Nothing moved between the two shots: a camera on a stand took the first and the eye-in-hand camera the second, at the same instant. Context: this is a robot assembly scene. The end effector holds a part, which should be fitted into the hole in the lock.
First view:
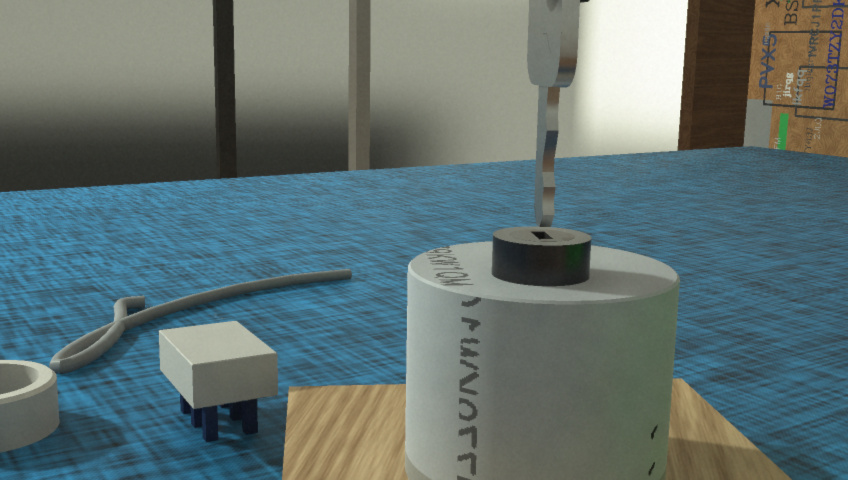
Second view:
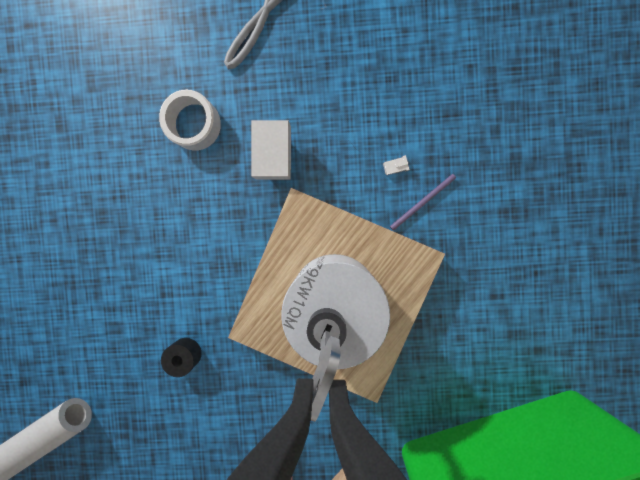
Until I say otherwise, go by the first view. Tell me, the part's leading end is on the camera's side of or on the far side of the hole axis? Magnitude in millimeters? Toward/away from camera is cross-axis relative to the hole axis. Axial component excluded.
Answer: 1.6 mm to the camera's side
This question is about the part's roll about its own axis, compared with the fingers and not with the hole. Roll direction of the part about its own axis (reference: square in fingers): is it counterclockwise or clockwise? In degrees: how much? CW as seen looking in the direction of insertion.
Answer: 20° clockwise
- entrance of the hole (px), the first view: (541, 235)
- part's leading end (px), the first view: (543, 225)
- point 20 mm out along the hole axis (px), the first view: (545, 142)
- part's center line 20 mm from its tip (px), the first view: (547, 131)
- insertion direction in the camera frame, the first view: [-0.02, 0.98, 0.20]
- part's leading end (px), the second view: (325, 336)
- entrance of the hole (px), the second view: (326, 332)
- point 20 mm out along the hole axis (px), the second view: (325, 346)
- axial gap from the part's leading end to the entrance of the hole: 2.4 mm
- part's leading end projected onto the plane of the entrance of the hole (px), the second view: (325, 334)
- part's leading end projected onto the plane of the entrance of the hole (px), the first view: (543, 237)
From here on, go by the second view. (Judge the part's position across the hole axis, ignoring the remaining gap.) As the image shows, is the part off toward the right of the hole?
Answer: No
